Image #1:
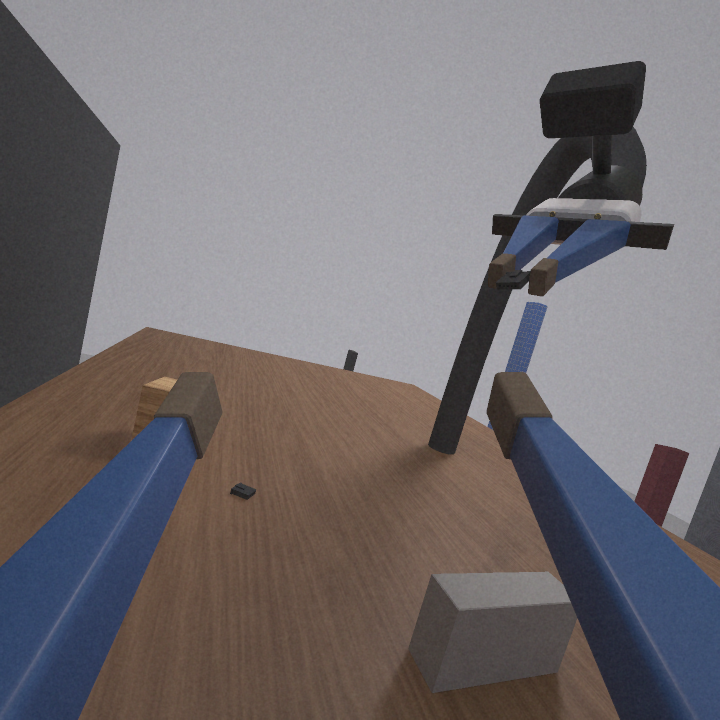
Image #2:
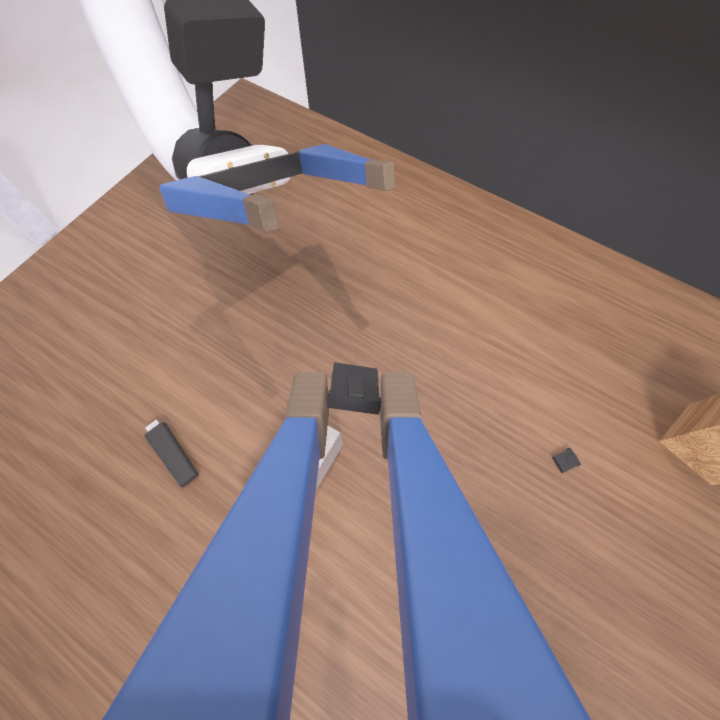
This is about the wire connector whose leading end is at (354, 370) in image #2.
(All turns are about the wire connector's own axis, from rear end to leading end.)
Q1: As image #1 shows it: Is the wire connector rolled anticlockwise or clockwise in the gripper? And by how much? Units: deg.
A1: Anticlockwise, 10°
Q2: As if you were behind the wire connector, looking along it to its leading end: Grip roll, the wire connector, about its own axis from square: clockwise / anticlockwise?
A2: Clockwise
